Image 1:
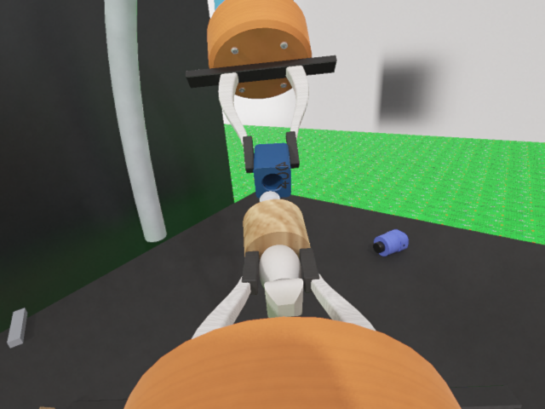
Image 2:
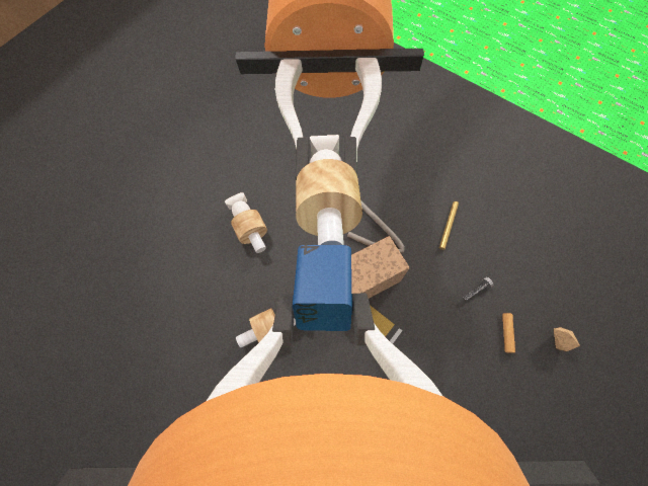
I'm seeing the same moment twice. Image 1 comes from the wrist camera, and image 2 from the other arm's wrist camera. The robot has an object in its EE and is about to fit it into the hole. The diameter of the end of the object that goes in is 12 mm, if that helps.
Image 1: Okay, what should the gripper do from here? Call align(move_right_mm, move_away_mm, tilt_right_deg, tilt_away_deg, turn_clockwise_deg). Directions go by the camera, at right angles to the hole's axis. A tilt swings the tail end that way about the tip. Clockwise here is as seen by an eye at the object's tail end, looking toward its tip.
align(2.1, -4.4, -4, 0, 0)
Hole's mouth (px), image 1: (272, 182)
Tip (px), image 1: (269, 198)
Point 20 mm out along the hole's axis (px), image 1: (273, 204)
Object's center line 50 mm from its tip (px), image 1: (279, 265)
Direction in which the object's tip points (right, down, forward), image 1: [-0.09, -0.66, 0.74]
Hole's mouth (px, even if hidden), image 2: (325, 260)
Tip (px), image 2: (331, 248)
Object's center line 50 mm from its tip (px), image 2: (326, 175)
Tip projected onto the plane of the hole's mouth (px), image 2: (330, 266)
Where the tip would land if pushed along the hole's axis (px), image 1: (269, 188)
